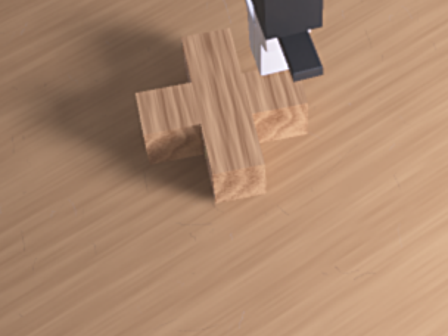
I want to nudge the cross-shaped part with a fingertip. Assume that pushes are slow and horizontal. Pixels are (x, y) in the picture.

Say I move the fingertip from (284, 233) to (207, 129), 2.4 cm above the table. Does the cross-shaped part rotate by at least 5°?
Yes.
